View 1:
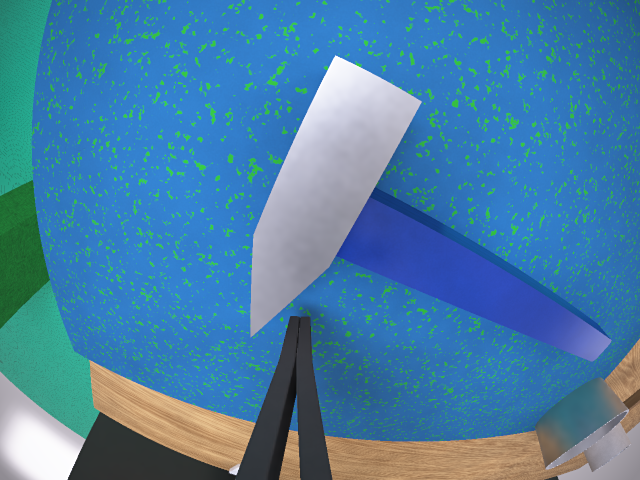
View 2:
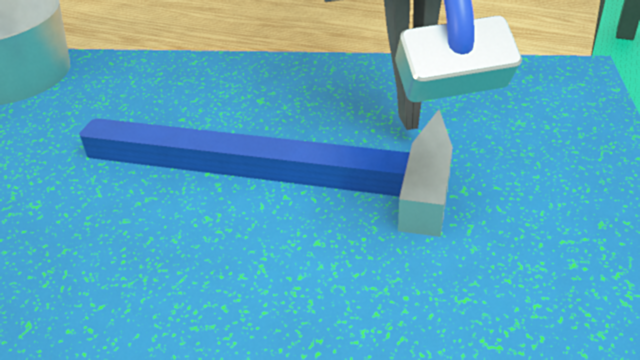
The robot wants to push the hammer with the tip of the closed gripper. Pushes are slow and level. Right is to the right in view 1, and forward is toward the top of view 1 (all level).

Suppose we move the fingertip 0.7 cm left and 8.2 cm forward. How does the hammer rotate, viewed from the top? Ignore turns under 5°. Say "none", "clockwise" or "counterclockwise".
clockwise

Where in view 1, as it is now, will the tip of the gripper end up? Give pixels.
[272, 154]

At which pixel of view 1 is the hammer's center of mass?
[360, 214]

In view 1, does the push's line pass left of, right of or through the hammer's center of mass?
Left of it

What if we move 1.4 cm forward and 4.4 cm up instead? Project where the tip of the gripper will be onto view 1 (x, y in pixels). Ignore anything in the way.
[289, 393]

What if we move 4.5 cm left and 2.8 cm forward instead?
[198, 280]
